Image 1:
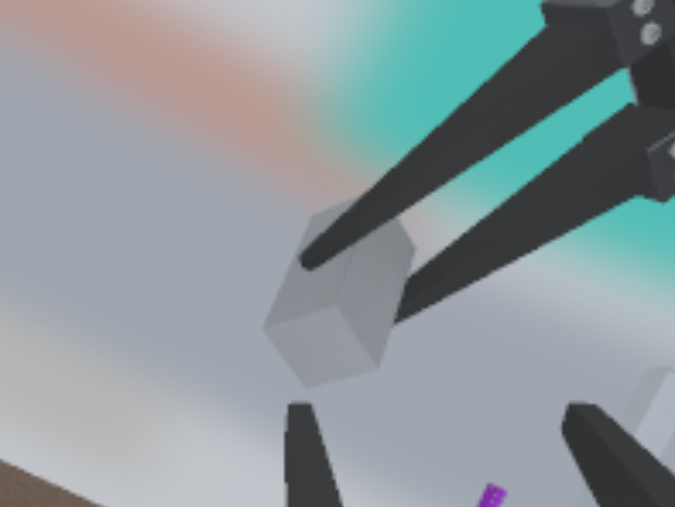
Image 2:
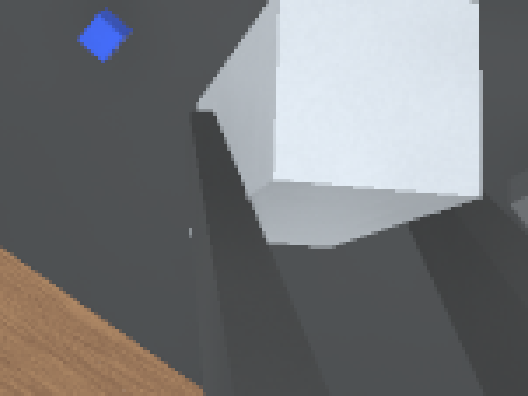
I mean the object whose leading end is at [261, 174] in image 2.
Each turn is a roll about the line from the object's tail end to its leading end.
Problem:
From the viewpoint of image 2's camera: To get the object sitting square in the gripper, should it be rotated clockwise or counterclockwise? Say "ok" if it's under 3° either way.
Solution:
counterclockwise
